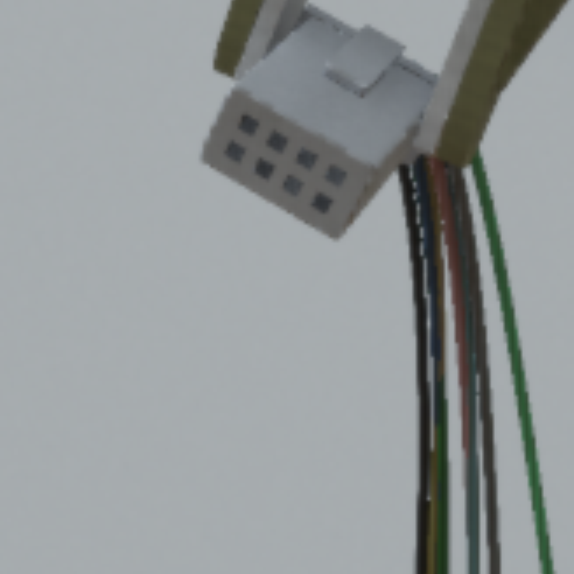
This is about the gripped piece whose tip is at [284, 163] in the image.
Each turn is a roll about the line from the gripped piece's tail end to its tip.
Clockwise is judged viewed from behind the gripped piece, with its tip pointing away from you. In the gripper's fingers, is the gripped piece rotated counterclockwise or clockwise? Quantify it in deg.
counterclockwise, 9°
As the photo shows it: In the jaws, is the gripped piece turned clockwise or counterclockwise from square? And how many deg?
clockwise, 9°
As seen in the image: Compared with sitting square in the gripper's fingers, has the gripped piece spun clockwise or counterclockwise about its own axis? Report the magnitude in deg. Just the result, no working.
clockwise, 9°
